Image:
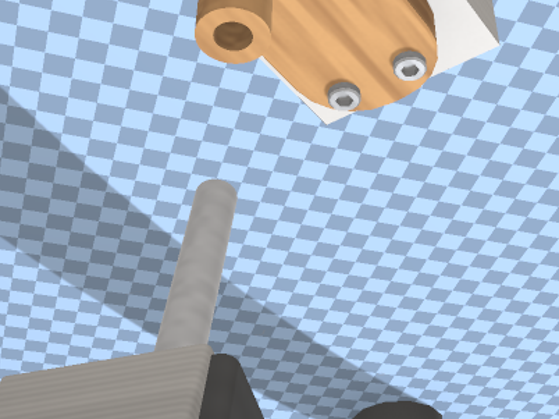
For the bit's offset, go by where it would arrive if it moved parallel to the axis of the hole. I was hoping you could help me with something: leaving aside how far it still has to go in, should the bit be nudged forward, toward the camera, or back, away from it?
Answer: forward
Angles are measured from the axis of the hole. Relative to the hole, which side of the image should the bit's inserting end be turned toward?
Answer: Left
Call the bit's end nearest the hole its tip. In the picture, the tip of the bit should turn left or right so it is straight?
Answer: left
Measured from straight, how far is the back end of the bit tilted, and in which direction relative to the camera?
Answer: 13.3°, toward the camera
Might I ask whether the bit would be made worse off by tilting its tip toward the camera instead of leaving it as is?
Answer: No
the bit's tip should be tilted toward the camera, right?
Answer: yes
